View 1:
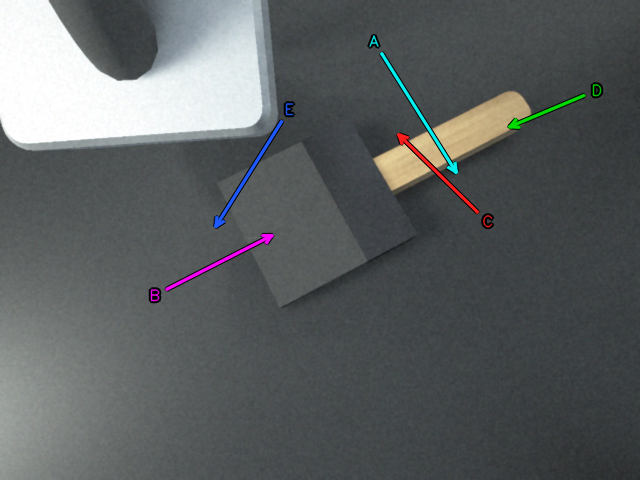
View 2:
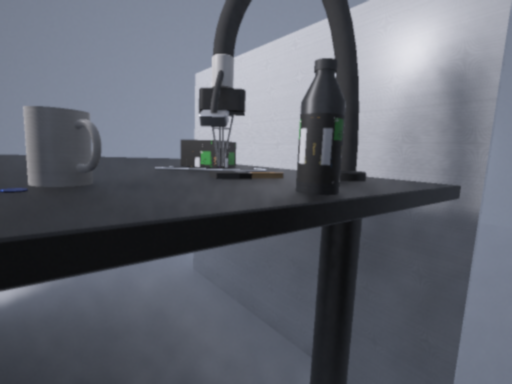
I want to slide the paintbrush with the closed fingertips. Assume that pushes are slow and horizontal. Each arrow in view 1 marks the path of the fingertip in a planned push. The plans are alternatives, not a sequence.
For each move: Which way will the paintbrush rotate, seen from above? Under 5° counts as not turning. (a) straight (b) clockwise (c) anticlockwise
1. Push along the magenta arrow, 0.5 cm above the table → a
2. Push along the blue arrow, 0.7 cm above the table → c
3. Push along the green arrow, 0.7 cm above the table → a
